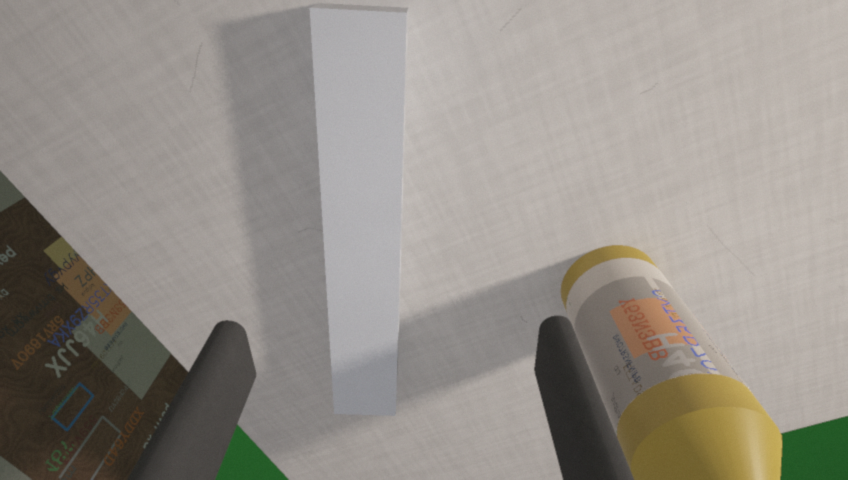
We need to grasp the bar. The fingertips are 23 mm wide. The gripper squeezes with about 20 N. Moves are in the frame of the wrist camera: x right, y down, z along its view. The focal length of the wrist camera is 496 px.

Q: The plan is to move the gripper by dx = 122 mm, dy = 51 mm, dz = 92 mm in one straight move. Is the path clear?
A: No.

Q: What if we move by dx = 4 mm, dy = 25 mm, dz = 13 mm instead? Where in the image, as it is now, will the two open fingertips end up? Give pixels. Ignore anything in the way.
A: [282, 424] and [540, 421]

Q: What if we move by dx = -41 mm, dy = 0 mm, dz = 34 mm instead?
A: [167, 328] and [392, 325]

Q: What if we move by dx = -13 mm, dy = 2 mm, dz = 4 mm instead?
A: [212, 355] and [487, 351]

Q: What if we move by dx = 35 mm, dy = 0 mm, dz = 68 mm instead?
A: [396, 313] and [585, 310]
